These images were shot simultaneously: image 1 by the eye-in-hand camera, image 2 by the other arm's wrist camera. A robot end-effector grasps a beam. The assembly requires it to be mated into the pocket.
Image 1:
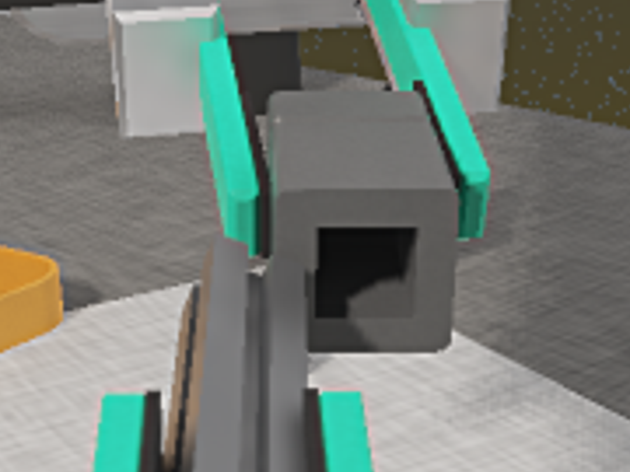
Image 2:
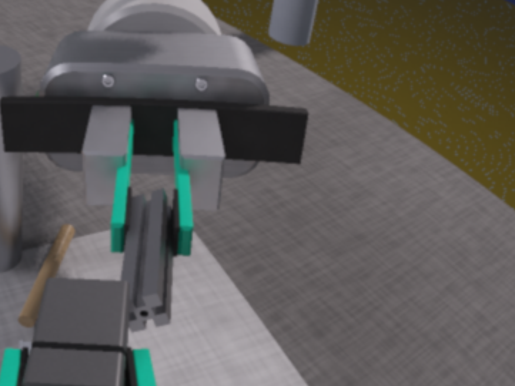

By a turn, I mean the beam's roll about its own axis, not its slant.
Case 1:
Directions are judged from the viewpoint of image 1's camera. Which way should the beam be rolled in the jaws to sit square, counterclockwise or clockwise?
counterclockwise
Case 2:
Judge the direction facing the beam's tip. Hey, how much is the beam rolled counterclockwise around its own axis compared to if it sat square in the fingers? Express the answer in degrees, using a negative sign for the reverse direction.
+22
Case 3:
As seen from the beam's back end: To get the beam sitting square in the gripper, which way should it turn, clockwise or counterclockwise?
counterclockwise
